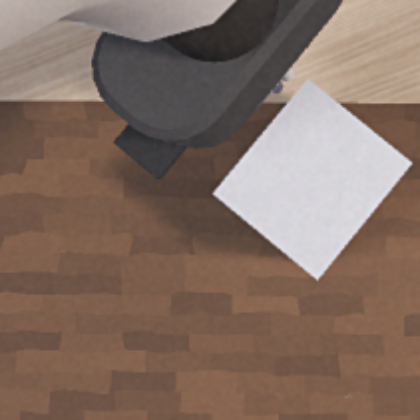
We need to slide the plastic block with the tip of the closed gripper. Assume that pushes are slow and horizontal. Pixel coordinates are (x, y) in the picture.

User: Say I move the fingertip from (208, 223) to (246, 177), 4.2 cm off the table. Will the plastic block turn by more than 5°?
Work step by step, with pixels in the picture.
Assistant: In the picture, it goes mostly up.
The center of mass is at (317, 180).
The push's line passes left of the center of mass.
Pushing up, left of the center of mass, turns it clockwise.
Answer: Yes.
